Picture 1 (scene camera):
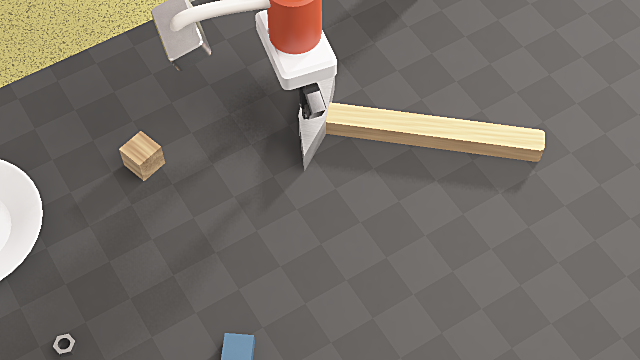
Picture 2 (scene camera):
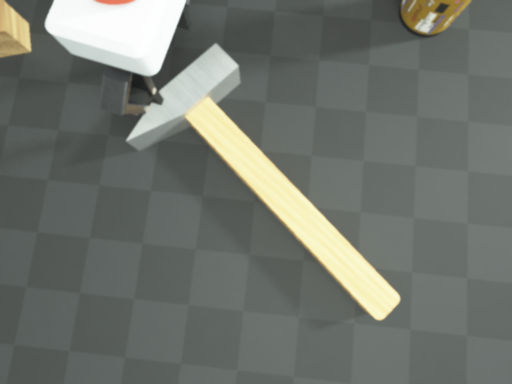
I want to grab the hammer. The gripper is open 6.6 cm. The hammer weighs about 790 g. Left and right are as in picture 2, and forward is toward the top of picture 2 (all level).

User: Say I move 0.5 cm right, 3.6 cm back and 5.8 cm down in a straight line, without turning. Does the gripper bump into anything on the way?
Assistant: Yes
